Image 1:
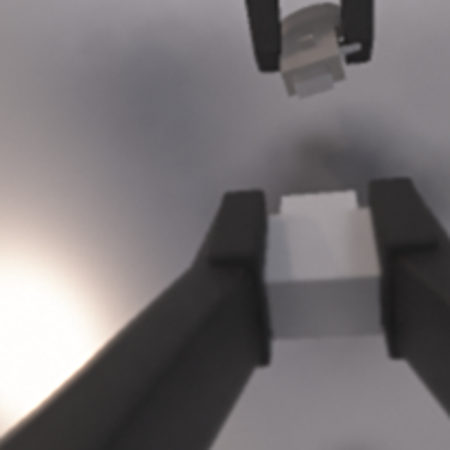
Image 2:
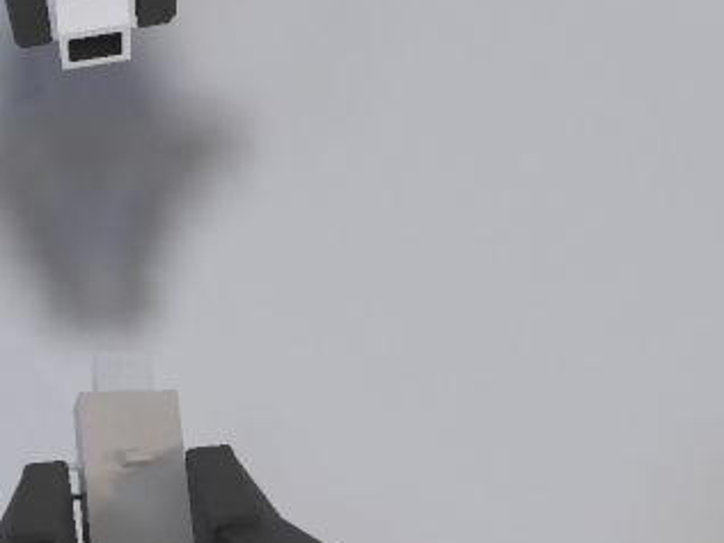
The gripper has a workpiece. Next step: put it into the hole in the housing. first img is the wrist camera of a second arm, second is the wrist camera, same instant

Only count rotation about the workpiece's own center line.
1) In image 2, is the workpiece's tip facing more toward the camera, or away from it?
Away

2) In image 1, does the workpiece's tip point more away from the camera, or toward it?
Toward

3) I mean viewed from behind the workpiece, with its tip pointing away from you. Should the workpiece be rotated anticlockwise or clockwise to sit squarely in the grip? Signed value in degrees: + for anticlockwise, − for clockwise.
+13
